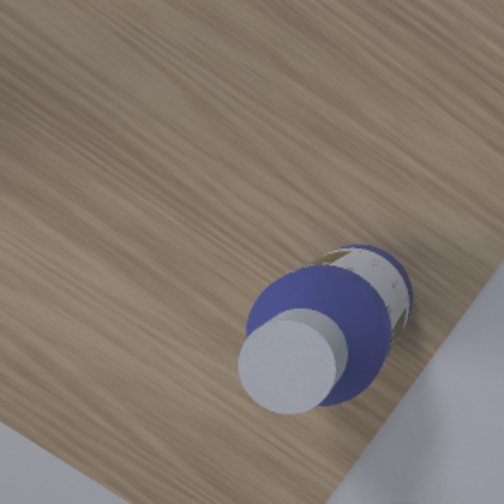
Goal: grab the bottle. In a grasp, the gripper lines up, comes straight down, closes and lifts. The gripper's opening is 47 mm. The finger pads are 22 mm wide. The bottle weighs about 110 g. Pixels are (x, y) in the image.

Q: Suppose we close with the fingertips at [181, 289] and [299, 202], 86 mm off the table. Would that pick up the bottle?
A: No
